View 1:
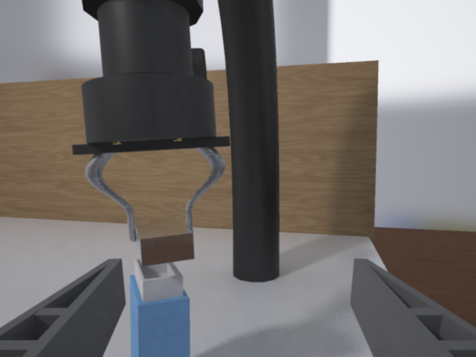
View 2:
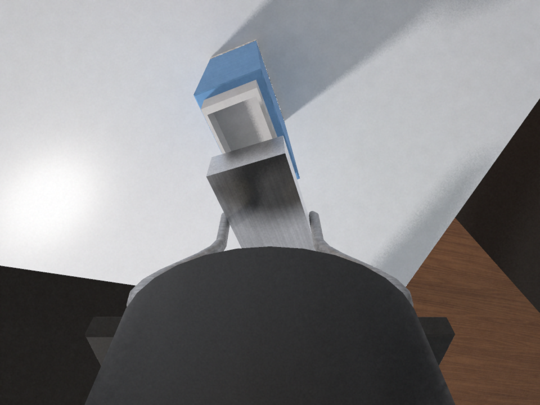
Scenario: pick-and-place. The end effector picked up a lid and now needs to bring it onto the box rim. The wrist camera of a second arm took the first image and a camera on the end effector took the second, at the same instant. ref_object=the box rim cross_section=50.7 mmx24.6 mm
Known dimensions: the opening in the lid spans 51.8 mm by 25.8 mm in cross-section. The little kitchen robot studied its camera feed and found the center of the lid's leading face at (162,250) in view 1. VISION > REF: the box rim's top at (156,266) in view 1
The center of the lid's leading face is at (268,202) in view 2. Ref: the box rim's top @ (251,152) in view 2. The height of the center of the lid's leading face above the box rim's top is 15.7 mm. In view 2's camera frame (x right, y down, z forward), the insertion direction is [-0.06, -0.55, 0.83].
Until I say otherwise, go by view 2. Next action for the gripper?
Swing the lid's back end 2.6 degrees right, pivoting on its leading end. Move the lid 0.6 cm left and 1.7 cm to the near side. Then guide it straight on.

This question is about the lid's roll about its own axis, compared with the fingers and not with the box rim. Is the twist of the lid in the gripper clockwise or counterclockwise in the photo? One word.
counterclockwise

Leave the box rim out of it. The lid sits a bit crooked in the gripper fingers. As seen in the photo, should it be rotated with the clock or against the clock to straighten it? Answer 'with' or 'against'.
with
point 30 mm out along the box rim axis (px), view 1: (156,223)
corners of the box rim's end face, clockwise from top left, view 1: (134,258), (167,255), (182,276), (142,281)
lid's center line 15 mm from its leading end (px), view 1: (160,227)
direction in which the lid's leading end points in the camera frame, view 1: [0.04, 1.00, 0.08]
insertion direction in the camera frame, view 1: [0.00, 1.00, 0.06]
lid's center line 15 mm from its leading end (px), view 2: (269,223)
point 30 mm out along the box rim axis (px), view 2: (252,186)
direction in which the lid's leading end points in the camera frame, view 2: [-0.02, -0.56, 0.83]
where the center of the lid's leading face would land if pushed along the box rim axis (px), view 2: (266,184)
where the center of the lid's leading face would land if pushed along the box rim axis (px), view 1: (162,274)
